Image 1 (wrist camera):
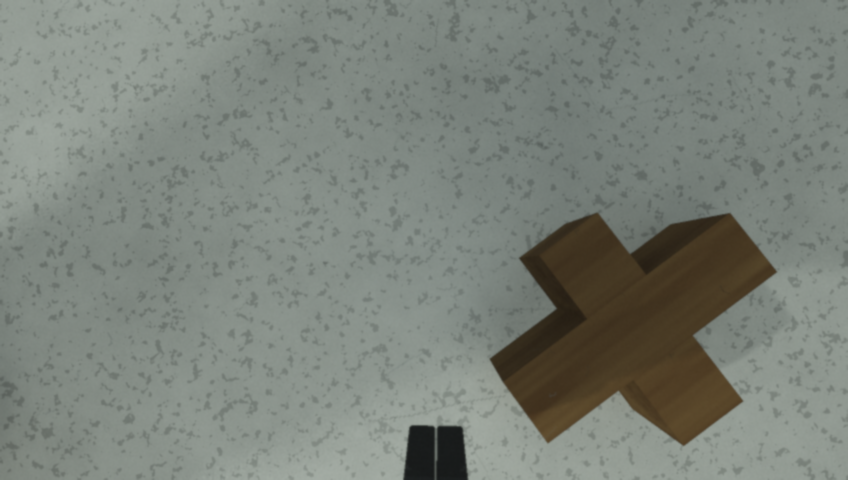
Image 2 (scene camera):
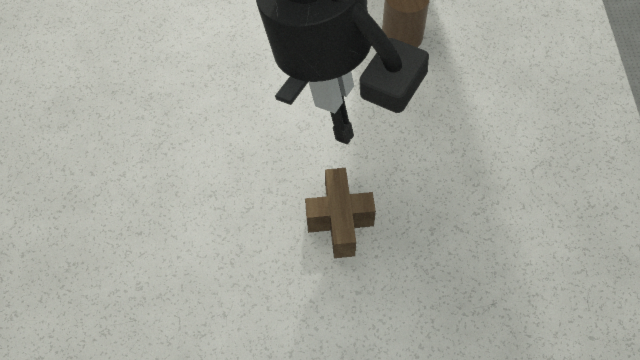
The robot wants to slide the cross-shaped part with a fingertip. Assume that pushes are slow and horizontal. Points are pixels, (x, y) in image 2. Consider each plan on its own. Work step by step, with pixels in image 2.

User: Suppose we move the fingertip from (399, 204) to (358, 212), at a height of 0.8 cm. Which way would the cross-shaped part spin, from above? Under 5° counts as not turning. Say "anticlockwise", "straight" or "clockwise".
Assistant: Center of mass: (340, 212)
The line of the push goes through the center of mass.
That leaves almost no lever to turn it.
Answer: straight

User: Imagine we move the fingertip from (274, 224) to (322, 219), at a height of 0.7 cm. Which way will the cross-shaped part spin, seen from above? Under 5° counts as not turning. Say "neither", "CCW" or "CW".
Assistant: Center of mass: (340, 212)
Looking along the push, its line passes 0.1 cm right of the center of mass.
That leaves almost no lever to turn it.
Answer: neither

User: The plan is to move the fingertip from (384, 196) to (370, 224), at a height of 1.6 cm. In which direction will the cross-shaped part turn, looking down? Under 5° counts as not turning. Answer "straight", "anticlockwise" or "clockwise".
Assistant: Center of mass: (340, 212)
Looking along the push, its line passes 3.3 cm left of the center of mass.
Pushing on the left turns it clockwise.
Answer: clockwise

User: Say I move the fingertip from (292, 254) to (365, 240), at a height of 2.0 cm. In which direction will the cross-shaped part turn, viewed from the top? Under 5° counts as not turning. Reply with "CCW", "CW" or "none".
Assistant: Center of mass: (340, 212)
Looking along the push, its line passes 3.6 cm right of the center of mass.
Pushing on the right turns it counterclockwise.
Answer: CCW

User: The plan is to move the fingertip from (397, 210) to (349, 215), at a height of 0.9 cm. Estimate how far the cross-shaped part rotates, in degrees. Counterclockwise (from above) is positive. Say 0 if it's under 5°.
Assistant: Center of mass: (340, 212)
The line of the push goes through the center of mass.
That leaves almost no lever to turn it.
Answer: 0

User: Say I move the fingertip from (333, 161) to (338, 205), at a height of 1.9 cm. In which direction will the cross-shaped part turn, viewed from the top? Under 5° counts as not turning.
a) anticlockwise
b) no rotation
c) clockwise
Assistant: Center of mass: (340, 212)
The line of the push goes through the center of mass.
That leaves almost no lever to turn it.
Answer: b

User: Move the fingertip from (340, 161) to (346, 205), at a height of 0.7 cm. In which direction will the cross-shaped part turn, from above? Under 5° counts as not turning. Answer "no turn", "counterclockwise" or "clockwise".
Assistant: Center of mass: (340, 212)
Looking along the push, its line passes 0.8 cm left of the center of mass.
Pushing on the left turns it clockwise.
Answer: clockwise

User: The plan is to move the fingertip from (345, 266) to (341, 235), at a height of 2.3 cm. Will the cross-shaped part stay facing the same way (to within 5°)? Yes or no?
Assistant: Center of mass: (340, 212)
Looking along the push, its line passes 0.2 cm left of the center of mass.
That leaves almost no lever to turn it.
Answer: Yes
